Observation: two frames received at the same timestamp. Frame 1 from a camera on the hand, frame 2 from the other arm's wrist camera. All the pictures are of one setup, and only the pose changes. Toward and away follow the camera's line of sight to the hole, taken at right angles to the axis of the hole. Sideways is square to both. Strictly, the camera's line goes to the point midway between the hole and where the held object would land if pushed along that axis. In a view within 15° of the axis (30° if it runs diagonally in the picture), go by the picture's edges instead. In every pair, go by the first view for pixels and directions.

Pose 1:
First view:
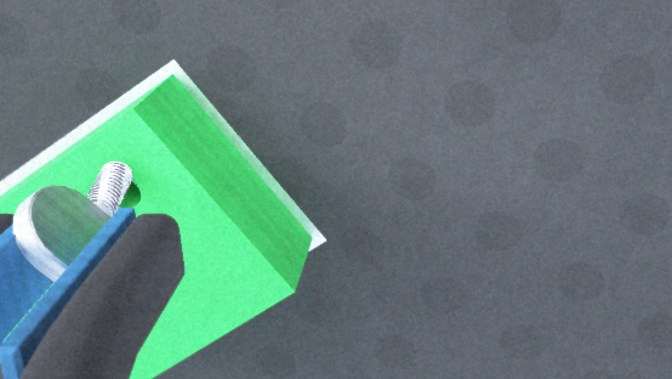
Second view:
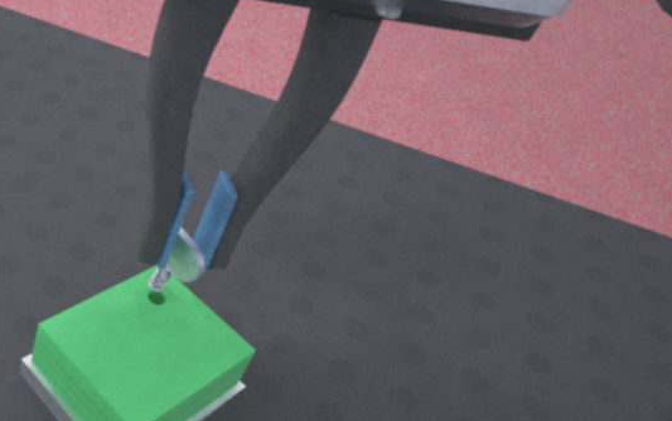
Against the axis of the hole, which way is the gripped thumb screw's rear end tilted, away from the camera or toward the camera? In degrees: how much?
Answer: 0.9° away
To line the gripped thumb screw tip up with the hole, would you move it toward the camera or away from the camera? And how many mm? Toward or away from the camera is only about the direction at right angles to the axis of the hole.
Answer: 3.3 mm away

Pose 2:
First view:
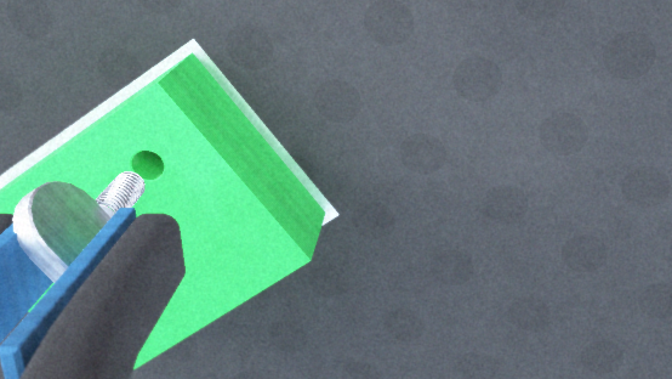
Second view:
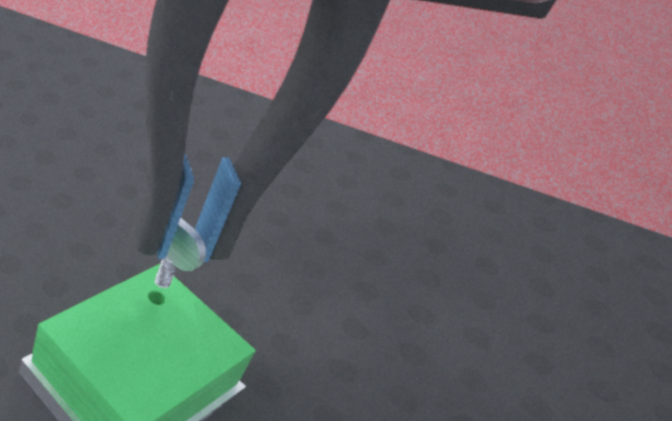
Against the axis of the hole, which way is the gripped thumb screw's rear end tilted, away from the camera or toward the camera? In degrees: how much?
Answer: 0.0°
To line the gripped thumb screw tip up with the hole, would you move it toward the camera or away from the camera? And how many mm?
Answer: 0.0 mm

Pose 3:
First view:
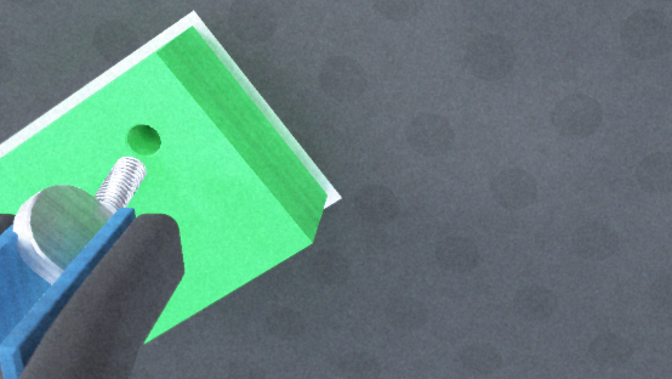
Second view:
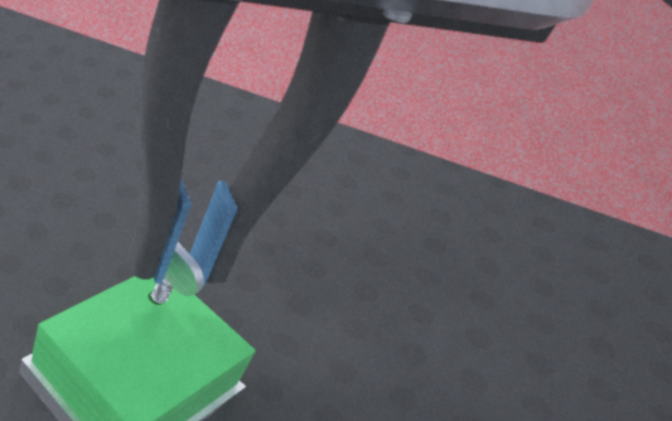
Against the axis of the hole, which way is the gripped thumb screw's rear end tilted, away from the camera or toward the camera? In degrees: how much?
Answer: 9.0° away
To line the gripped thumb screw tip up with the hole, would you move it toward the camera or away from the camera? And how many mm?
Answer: 2.7 mm toward

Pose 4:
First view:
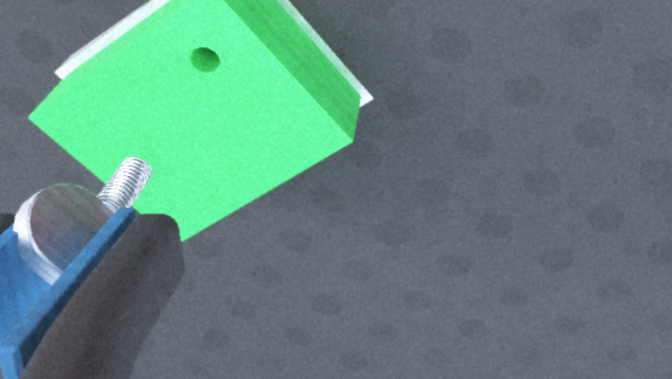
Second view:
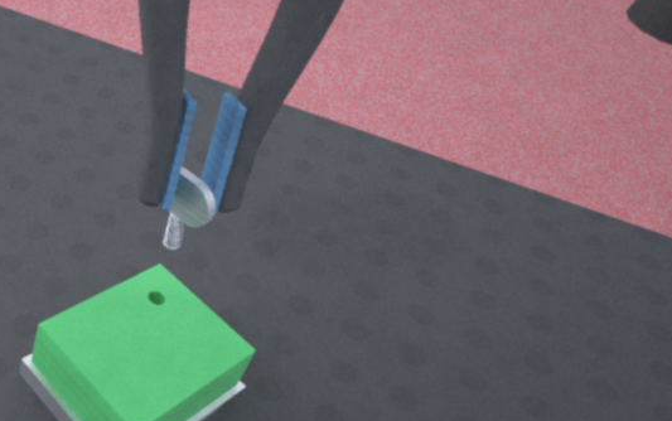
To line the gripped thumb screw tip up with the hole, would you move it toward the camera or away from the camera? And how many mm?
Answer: 6.0 mm toward
